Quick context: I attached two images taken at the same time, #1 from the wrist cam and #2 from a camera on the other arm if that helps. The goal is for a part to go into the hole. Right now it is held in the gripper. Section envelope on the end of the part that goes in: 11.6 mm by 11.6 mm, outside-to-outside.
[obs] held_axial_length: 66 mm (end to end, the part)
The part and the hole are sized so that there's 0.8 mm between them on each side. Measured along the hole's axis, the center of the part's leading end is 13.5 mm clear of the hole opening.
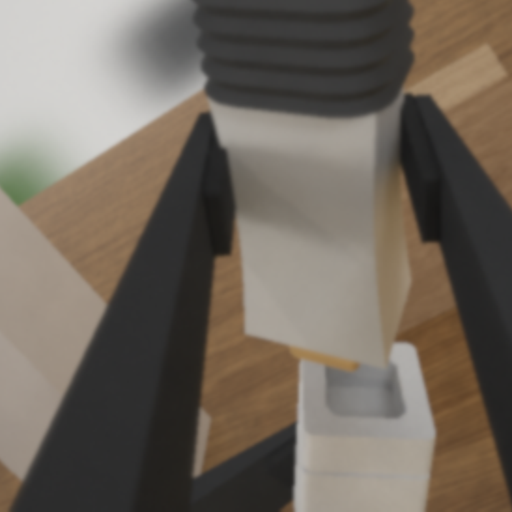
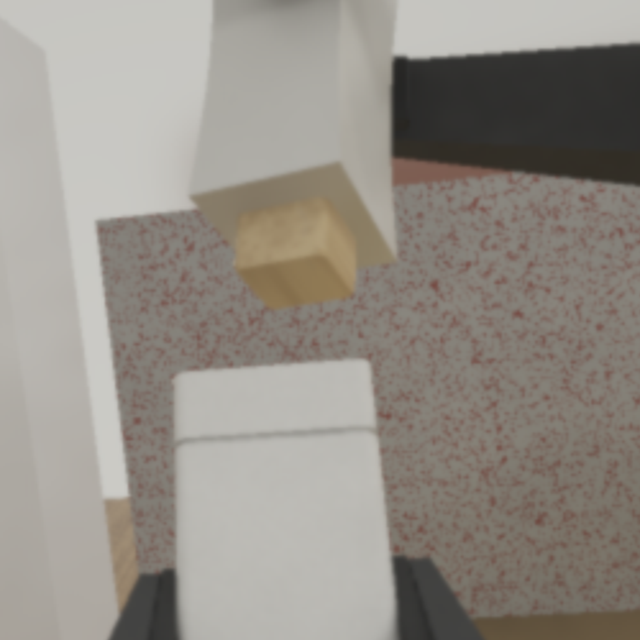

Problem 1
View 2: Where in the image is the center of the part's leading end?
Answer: (295, 283)

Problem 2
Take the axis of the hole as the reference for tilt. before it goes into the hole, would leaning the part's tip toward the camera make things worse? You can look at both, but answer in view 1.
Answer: no

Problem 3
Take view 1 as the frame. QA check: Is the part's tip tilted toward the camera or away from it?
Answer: The tip is tilted 6.9° away from the camera.

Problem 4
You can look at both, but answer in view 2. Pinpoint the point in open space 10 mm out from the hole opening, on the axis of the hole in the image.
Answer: (268, 339)

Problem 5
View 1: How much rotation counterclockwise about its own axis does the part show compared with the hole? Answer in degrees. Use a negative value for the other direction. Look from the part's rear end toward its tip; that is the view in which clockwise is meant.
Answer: -20.8

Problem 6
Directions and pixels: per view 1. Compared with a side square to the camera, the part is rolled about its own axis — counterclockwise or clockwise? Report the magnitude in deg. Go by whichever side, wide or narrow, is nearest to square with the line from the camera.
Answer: Clockwise, 20.9°

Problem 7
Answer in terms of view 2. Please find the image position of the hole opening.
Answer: (273, 411)

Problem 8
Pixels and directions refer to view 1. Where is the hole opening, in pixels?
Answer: (363, 385)

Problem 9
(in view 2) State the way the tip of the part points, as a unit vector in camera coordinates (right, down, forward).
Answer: [-0.06, 0.97, -0.24]

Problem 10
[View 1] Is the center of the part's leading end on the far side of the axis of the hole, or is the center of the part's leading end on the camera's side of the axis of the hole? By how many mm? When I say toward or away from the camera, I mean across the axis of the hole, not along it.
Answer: Camera's side, 4 mm

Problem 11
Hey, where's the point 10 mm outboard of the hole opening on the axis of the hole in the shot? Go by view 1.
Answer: (367, 340)

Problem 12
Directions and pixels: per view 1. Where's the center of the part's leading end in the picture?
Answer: (333, 338)

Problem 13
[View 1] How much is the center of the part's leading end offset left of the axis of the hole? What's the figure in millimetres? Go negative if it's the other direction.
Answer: +6

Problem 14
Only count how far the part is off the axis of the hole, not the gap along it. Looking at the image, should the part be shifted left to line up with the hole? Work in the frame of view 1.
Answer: No

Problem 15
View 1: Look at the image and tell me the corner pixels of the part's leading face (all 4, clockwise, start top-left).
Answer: (312, 307), (373, 320), (356, 373), (290, 356)

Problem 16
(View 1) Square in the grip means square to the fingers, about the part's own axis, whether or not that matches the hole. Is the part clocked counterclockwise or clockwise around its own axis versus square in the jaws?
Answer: Clockwise

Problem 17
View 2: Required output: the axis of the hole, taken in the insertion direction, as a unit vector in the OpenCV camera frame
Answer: [0.03, 0.93, -0.37]

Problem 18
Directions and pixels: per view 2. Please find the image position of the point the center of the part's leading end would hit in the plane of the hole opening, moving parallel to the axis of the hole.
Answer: (303, 383)

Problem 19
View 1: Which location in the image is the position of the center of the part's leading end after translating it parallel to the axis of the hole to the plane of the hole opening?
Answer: (329, 400)

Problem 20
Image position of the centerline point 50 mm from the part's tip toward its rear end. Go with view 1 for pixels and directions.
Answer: (310, 72)
